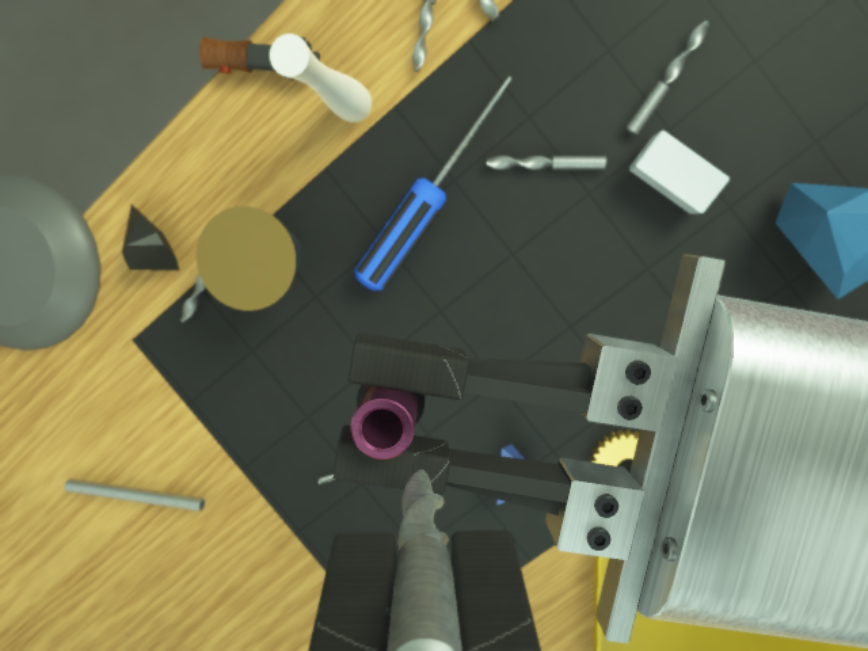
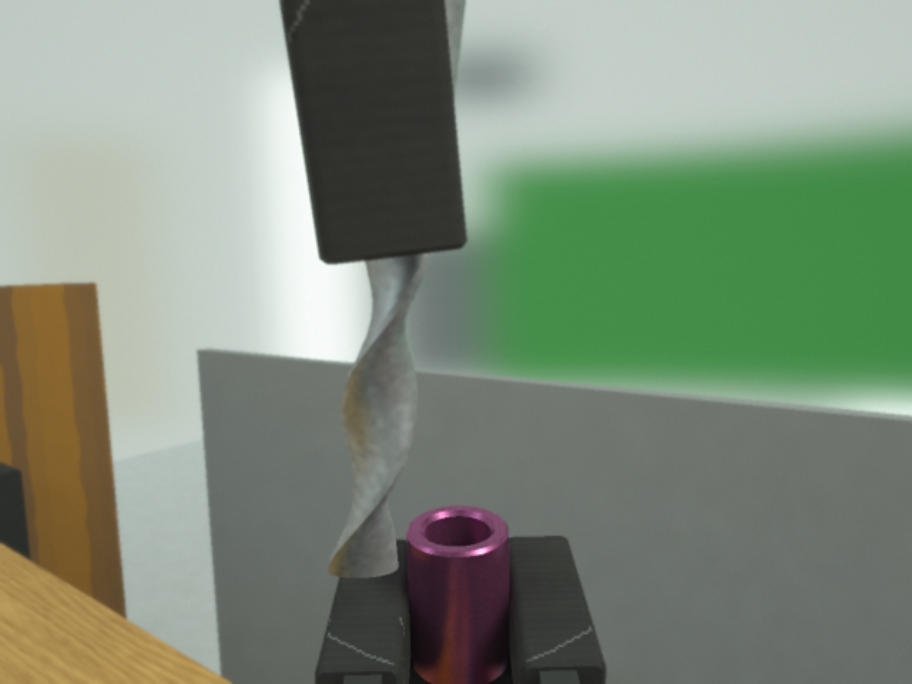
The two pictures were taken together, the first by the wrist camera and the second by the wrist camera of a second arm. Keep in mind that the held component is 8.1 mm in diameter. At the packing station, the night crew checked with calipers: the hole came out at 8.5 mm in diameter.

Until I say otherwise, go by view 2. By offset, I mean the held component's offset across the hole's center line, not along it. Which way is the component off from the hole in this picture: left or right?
left

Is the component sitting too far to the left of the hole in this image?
Yes

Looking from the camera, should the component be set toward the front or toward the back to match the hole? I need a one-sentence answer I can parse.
It should be set toward the back.

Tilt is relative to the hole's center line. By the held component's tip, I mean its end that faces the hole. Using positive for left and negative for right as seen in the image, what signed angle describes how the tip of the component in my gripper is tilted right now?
8°

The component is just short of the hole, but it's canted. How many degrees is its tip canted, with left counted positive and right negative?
+8°

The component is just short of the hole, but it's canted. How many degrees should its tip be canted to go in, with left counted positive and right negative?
-8°
